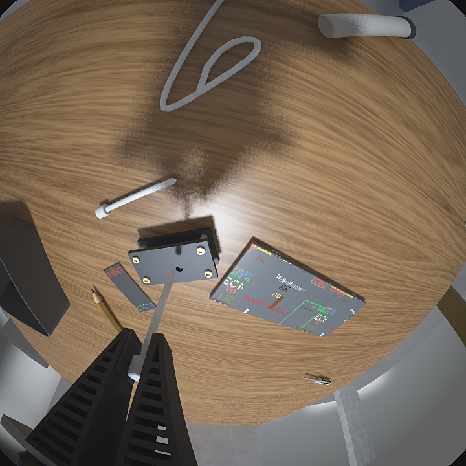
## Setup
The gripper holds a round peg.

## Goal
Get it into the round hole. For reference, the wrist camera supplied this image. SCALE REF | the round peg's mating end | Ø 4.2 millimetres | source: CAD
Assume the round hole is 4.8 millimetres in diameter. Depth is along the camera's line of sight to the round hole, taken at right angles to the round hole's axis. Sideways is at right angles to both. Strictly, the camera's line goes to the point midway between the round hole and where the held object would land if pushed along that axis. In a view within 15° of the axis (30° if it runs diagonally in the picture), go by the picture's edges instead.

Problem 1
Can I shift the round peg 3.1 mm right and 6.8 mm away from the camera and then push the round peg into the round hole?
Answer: Yes. It's already straight, so go ahead.
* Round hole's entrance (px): (179, 269)
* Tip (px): (173, 270)
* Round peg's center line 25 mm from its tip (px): (163, 299)
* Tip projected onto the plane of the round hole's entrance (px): (177, 260)
